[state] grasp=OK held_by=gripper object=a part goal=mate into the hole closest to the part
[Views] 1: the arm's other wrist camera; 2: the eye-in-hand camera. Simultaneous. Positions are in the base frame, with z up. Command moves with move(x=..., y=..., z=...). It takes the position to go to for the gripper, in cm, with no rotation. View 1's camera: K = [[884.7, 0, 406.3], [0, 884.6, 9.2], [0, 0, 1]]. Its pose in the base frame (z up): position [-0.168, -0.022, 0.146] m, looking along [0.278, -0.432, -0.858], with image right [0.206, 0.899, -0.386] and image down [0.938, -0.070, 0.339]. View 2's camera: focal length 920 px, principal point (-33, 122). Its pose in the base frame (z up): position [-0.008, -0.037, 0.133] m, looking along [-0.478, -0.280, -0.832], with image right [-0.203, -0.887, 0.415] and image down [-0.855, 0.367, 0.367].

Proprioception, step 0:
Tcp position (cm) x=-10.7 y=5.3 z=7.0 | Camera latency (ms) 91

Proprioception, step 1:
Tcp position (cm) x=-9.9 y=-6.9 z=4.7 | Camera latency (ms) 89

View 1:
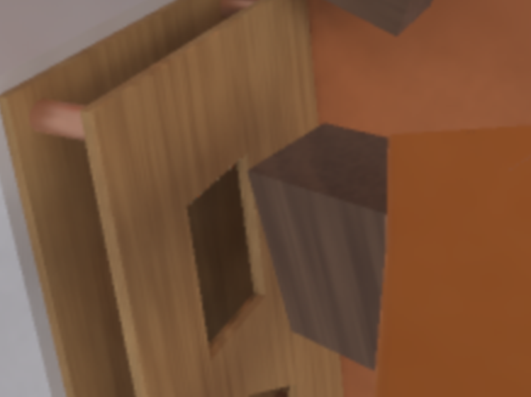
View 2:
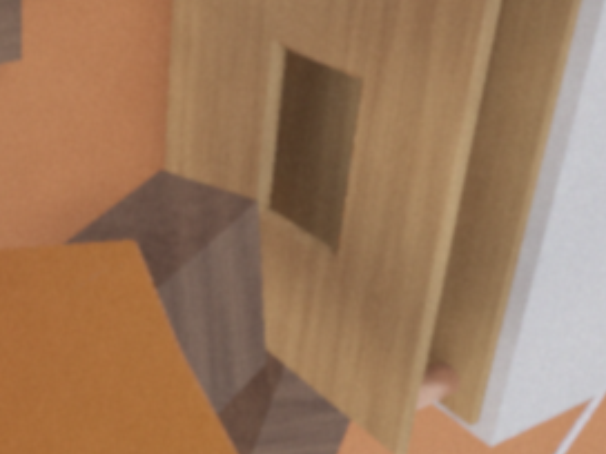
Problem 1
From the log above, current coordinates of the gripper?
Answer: x=-9.9 y=-6.9 z=4.7

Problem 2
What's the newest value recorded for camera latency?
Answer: 89 ms

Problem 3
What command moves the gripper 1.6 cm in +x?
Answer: move(x=-8.3, y=-6.9, z=4.7)
